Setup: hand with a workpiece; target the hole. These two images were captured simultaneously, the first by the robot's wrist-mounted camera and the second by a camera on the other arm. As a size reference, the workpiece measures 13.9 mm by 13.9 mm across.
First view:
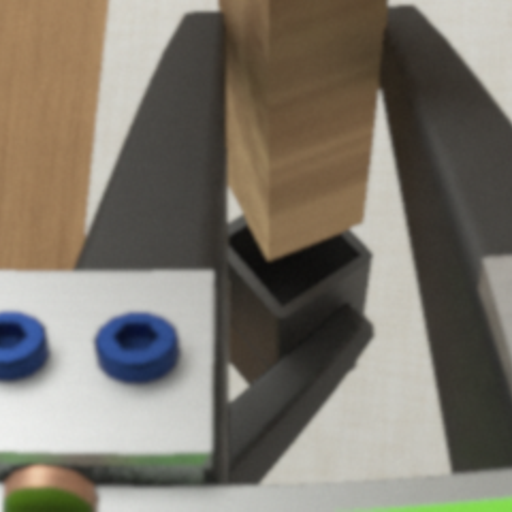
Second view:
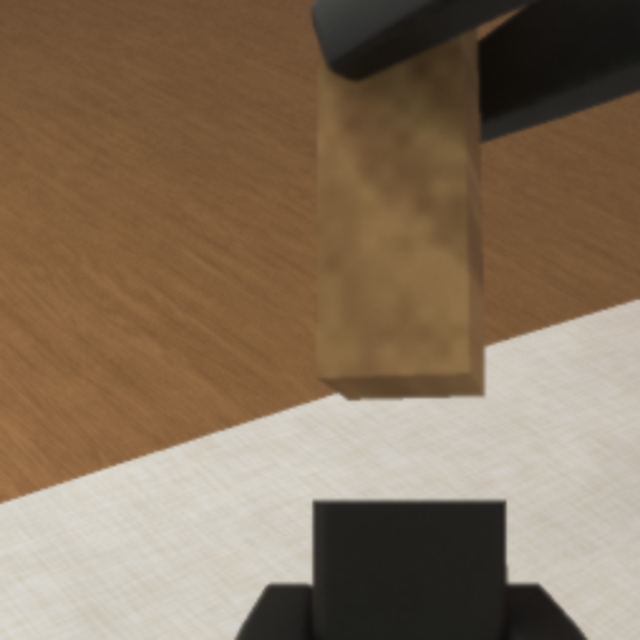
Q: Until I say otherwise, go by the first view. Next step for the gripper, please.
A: Twist the workpiece 12° counterclockwise, as seen from its tail end. Then guide it straight in.
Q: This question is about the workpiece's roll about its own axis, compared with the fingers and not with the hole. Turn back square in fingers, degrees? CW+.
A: +22°
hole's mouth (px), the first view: (292, 247)
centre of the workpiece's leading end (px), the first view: (294, 202)
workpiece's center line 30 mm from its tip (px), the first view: (298, 54)
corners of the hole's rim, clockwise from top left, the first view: (222, 239), (300, 191), (362, 255), (282, 307)
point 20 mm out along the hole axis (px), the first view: (294, 165)
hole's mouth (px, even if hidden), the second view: (405, 506)
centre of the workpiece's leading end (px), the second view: (404, 387)
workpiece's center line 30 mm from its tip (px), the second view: (402, 92)
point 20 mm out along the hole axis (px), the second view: (404, 297)
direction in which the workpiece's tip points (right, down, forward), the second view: [0.00, 1.00, -0.07]
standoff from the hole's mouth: 11 mm
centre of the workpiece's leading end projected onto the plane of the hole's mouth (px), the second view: (405, 506)
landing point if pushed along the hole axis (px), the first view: (292, 247)
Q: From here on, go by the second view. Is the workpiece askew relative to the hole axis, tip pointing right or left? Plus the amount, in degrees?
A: 0°
